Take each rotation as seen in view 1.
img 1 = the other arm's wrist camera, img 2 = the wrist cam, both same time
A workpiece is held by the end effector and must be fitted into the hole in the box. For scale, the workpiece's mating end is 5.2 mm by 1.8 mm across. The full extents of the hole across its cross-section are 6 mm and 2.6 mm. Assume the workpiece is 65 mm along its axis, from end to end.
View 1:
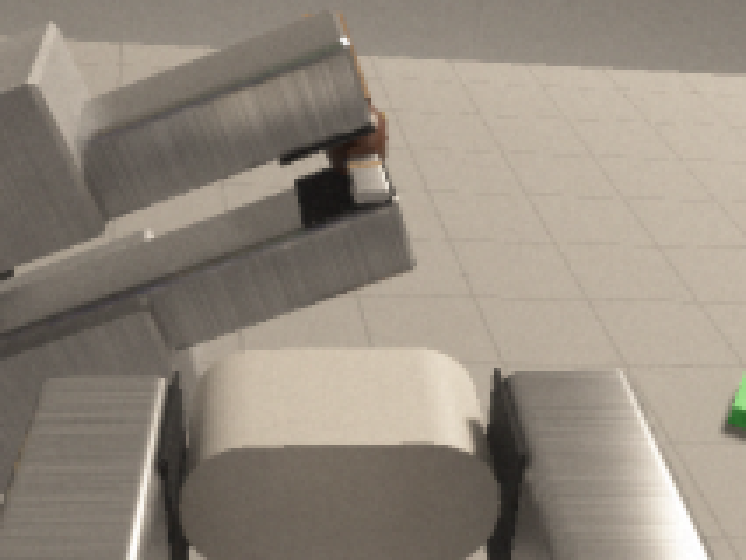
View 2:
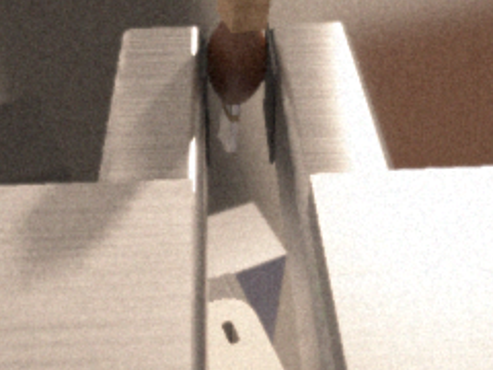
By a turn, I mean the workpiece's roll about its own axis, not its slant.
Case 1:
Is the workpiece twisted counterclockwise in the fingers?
no
